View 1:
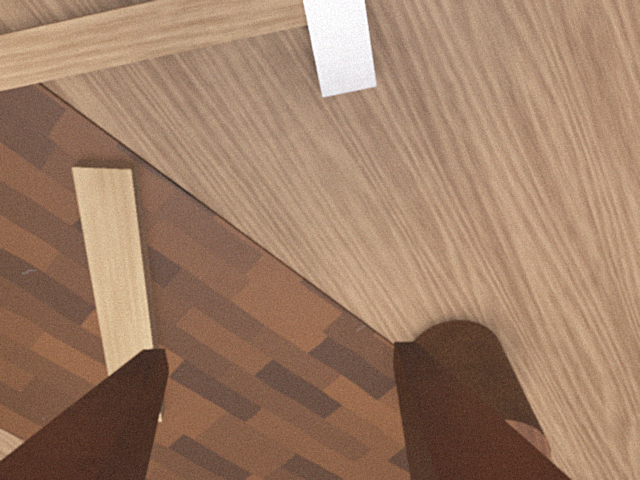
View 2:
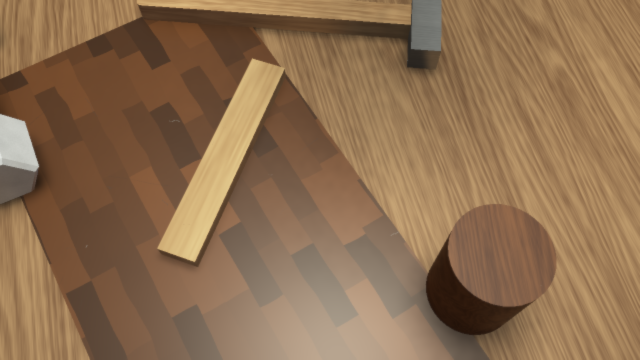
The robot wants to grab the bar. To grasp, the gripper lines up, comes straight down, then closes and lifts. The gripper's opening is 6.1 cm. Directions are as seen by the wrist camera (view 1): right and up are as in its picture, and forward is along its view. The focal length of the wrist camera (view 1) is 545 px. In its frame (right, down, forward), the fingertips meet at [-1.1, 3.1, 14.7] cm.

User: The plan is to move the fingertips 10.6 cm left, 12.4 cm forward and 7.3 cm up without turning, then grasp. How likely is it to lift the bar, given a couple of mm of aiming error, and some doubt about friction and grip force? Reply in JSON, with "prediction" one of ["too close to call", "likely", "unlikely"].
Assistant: {"prediction": "too close to call"}

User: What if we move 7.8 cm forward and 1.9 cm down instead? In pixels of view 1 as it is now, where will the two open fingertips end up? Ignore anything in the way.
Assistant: [221, 364] and [369, 360]

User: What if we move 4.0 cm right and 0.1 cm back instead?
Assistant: [314, 359] and [541, 353]

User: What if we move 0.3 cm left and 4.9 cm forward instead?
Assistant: [198, 329] and [368, 324]

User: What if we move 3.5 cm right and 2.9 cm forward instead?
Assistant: [301, 339] and [490, 333]

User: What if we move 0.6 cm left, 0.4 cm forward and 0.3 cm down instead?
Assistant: [148, 367] and [369, 360]

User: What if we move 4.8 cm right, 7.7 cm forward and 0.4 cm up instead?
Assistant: [337, 307] and [485, 303]
